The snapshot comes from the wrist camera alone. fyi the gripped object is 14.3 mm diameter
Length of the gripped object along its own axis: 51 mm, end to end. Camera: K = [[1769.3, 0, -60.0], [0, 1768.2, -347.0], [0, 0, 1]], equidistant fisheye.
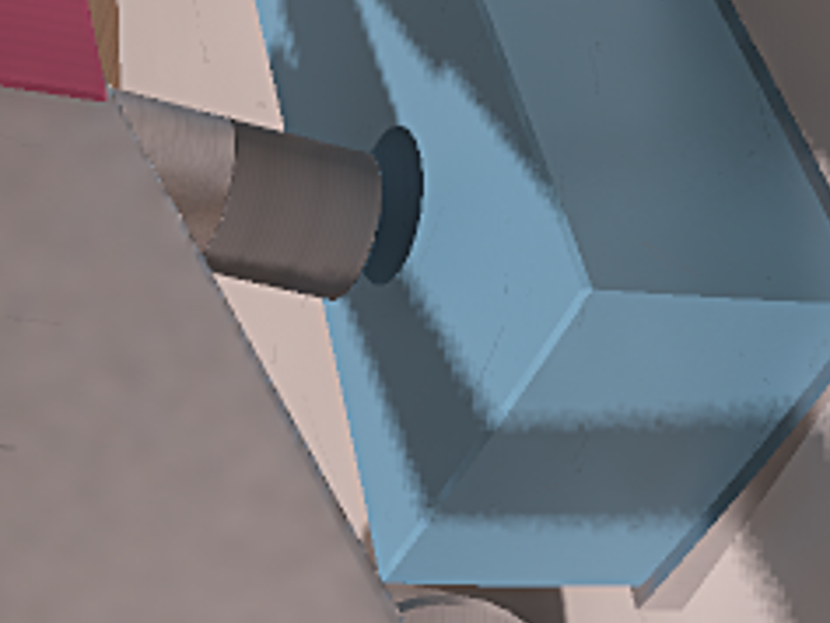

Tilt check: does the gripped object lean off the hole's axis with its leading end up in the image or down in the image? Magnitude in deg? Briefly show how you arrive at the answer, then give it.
Leading end at [352, 227]
10 mm back along its center line: [253, 203]
If it were straight, that would be at [252, 215]
The difference has a component of 12.0 px up in the image
At about 10.79 px/mm, that's 12.0 / 10.79 = 1.1 mm
Its back end leans asin(1.1 / 10) = 6° that way, so its leading end points down in the image
Answer: 6° down

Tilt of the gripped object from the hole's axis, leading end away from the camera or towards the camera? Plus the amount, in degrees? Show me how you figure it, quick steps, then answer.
Leading end at [352, 227]
10 mm back along its center line: [253, 203]
If it were straight, that would be at [252, 215]
The difference has a component of 1.4 px away from the camera
At about 3.62 px/mm, that's 1.4 / 3.62 = 0.4 mm
Its back end leans asin(0.4 / 10) = 2° that way, so its leading end points towards the camera
Answer: 2° towards

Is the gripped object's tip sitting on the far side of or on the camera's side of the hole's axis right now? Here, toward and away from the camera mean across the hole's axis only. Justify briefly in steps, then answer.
Leading end at [352, 227], hole at [387, 205]
Gap along the axis ≈ 4.0 mm
Pushed straight in, it lands at [391, 231]
Its miss has a component of 6.9 px towards the camera
Scale that way ≈ 4.24 px/mm
Offset = 6.9 / 4.24 = 1.6 mm
Answer: camera's side

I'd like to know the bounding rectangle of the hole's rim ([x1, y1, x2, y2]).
[355, 126, 423, 285]

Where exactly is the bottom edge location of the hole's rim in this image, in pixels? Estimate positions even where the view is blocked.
[376, 285]

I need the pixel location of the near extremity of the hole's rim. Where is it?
[421, 208]

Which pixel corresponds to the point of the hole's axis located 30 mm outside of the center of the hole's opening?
[85, 166]
